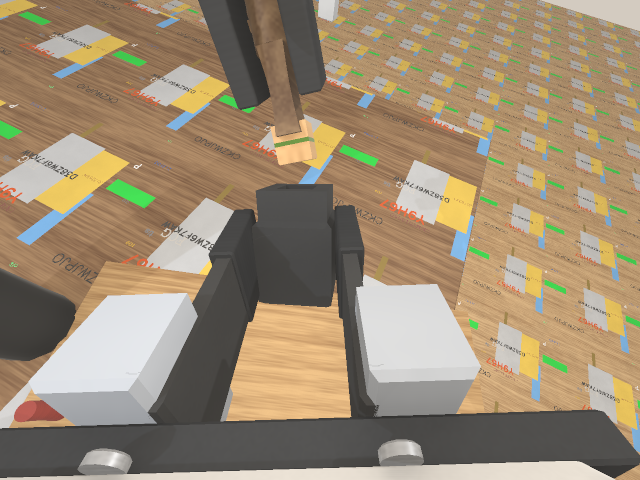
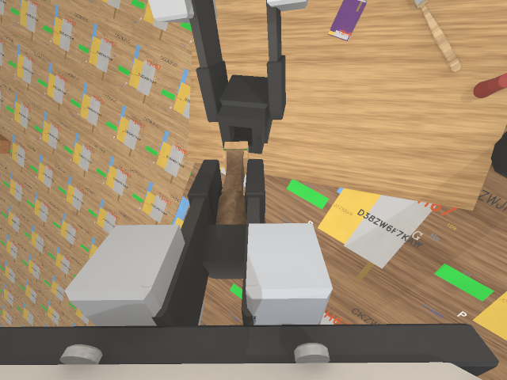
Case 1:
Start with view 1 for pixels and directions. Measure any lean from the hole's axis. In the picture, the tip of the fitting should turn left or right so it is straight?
left

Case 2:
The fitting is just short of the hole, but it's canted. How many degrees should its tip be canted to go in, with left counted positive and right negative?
+10.1°

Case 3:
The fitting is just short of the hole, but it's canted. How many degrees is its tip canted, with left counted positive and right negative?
-10.1°

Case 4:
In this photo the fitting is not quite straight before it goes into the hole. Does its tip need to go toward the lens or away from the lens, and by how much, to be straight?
Away from the lens, 1.8°

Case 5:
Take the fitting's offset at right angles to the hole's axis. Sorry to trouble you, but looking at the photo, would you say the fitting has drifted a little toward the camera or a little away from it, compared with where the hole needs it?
away

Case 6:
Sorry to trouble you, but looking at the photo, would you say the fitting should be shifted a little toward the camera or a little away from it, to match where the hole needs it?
toward
